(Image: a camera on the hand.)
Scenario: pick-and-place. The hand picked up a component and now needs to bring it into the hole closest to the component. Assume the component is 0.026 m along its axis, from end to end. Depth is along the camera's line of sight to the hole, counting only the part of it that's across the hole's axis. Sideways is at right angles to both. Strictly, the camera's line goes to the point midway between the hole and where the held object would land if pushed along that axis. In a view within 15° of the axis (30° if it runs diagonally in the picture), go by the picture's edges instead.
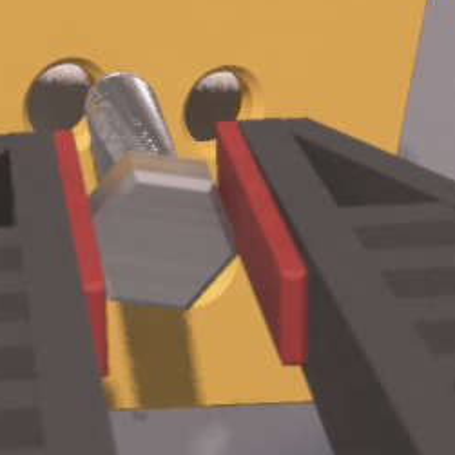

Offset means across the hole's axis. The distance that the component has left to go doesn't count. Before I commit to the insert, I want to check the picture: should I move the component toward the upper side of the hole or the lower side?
Move it toward the lower side in the picture.
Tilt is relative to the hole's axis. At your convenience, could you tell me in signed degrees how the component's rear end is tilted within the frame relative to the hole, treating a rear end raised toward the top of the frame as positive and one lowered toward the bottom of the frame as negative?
-13°
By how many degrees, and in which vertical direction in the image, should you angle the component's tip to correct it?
13° down
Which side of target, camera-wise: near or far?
Far.
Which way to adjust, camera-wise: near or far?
Near.
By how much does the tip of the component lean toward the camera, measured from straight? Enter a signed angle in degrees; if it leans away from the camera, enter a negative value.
-19°
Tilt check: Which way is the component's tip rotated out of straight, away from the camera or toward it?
The tip is rotated 19° away from the camera.
